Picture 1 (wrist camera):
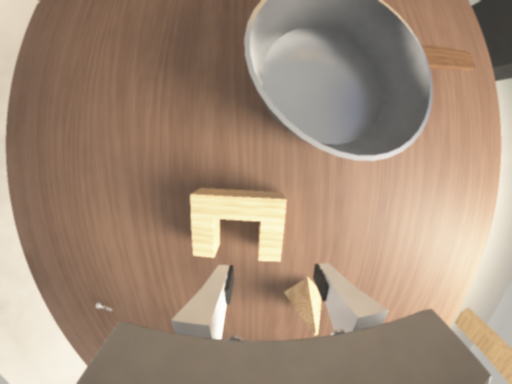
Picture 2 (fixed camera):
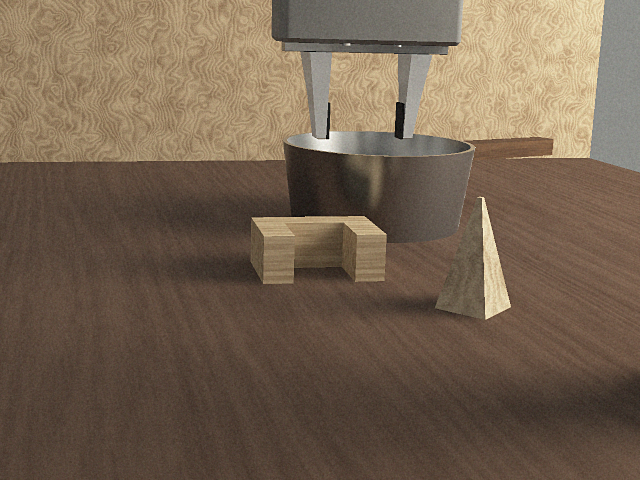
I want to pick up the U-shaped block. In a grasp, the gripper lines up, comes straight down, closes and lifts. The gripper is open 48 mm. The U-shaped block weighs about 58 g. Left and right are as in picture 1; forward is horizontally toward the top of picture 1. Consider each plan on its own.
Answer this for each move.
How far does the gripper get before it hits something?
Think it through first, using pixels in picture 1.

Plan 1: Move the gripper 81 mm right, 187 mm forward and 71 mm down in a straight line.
Path of the gripper's tip: (274, 272) to (349, 40)
Height above the table: 90 mm to 19 mm
After 72 mm, a finger hits the pan at (361, 158).
Answer: About 72 mm

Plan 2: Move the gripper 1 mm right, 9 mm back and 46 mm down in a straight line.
Path of the gripper's tip: (274, 272) to (270, 250)
Height above the table: 90 mm to 44 mm
Nothing is in the way.
Answer: All the way

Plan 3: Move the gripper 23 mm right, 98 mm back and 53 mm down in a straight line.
Path of the gripper's tip: (274, 272) to (288, 318)
Height above the table: 90 mm to 37 mm
After 91 mm, a finger hits the pyramid at (313, 315).
Answer: About 91 mm
